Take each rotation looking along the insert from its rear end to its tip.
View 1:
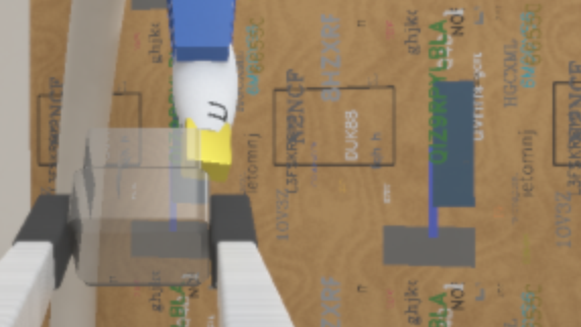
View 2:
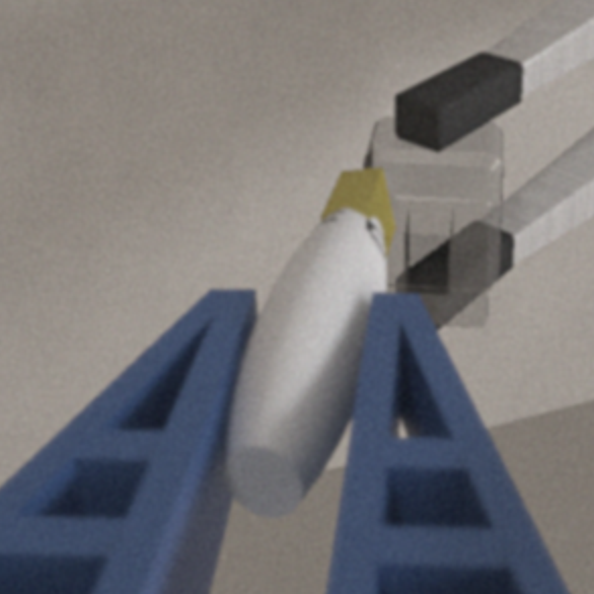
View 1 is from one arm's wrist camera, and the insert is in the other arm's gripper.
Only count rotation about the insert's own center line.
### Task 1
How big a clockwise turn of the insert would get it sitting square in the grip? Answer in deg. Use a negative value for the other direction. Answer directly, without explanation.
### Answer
10
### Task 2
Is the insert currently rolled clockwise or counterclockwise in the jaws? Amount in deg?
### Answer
Counterclockwise, 10 degrees
